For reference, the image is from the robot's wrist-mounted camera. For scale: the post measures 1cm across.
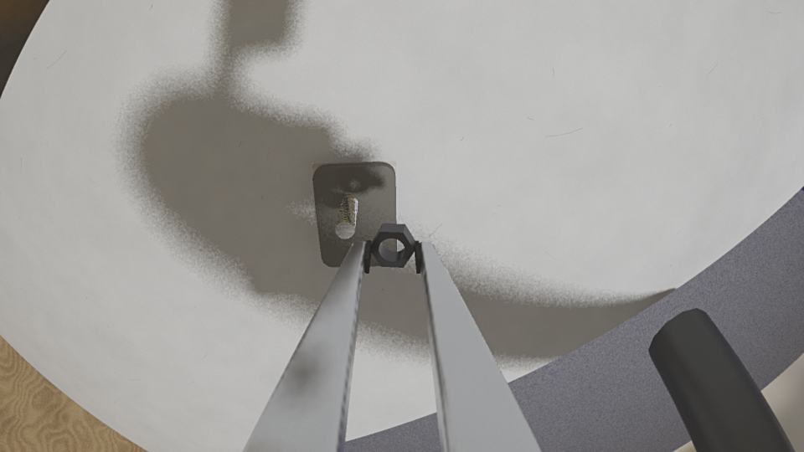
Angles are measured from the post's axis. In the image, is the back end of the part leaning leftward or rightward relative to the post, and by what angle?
Leftward, 9.1°

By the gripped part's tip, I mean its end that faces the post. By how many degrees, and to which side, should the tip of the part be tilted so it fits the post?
9.1° to the left

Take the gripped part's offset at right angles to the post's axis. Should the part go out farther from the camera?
Yes

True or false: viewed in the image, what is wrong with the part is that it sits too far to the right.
True

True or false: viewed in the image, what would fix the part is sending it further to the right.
False

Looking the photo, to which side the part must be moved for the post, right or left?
Left
